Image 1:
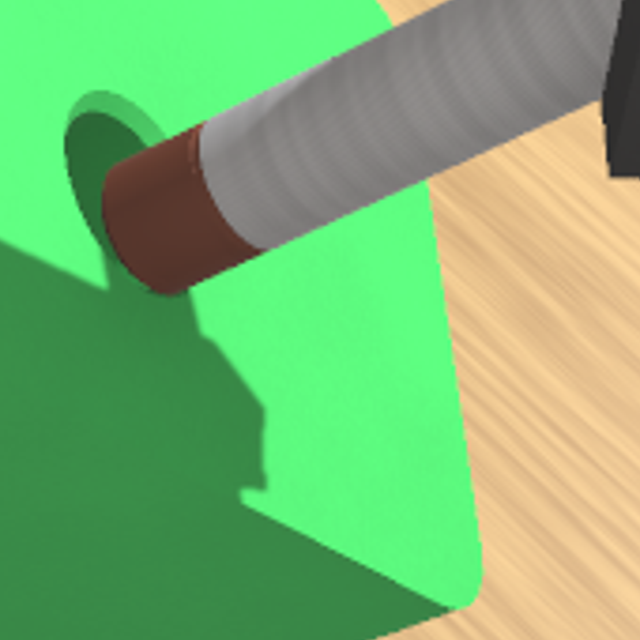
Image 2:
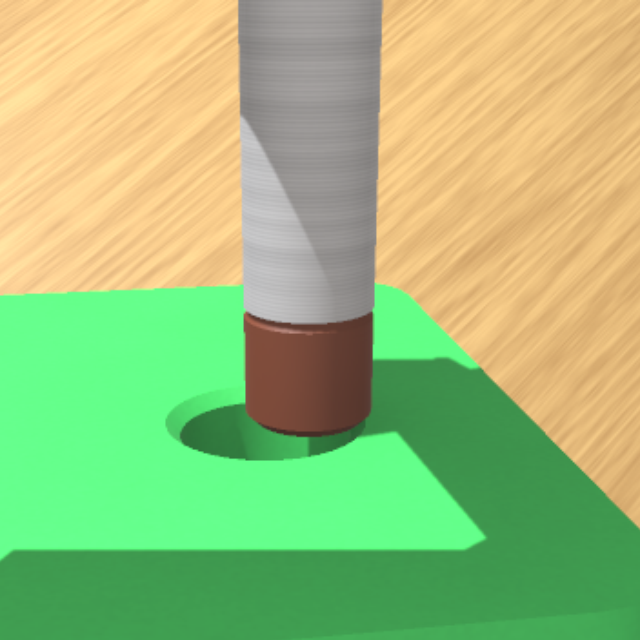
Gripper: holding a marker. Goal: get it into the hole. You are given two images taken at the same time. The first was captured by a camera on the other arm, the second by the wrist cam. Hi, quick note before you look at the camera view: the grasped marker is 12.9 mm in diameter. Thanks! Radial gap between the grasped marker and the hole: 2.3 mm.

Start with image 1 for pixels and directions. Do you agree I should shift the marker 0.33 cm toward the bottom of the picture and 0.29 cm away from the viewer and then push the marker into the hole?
No. That move goes the wrong way. Shift the marker 0.33 cm toward the top of the picture and 0.29 cm away from the viewer. Then push it straight in.
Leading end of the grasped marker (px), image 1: [139, 232]
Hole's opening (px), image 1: [136, 193]
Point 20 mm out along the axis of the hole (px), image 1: [312, 108]
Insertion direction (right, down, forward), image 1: [-0.74, 0.41, 0.53]
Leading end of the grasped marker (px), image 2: [308, 416]
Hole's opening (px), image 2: [265, 419]
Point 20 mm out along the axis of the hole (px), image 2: [265, 226]
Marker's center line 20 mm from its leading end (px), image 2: [309, 223]
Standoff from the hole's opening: 0.02 cm
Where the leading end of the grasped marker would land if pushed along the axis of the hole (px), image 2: [308, 418]
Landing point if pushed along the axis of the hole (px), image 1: [137, 233]
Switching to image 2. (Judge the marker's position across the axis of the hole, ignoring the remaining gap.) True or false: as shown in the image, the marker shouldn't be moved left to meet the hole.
False
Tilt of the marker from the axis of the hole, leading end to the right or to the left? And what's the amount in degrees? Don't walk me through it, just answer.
0°
